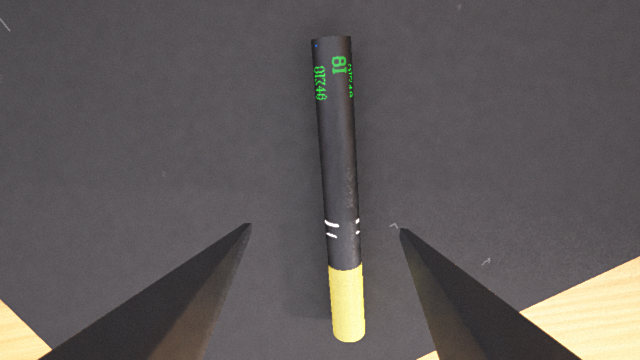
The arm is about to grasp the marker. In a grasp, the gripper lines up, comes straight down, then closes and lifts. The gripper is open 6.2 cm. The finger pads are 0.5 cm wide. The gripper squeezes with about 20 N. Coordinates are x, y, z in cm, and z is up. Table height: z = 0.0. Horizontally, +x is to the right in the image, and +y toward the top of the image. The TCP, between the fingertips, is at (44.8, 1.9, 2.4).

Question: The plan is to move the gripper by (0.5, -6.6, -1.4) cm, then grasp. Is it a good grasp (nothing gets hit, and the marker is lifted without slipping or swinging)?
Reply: No

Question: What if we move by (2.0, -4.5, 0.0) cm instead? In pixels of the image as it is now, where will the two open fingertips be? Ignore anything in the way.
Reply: (300, 318) and (436, 324)
